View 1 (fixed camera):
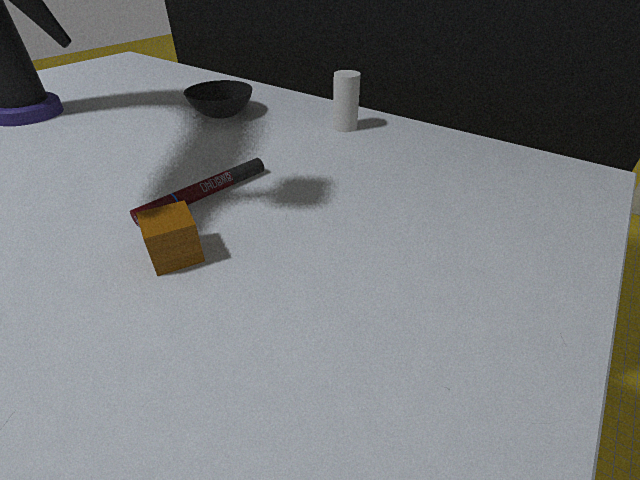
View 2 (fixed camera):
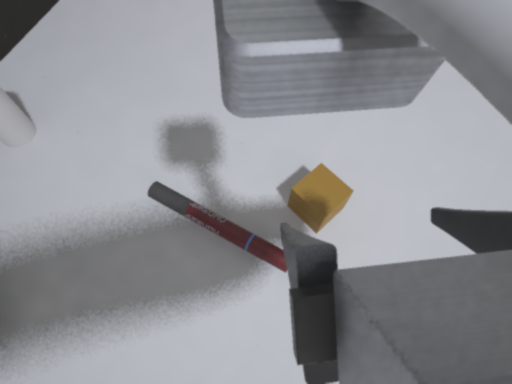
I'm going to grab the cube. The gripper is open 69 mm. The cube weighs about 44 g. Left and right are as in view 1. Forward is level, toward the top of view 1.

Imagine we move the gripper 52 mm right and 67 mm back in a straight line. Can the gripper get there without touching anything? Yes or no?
Yes
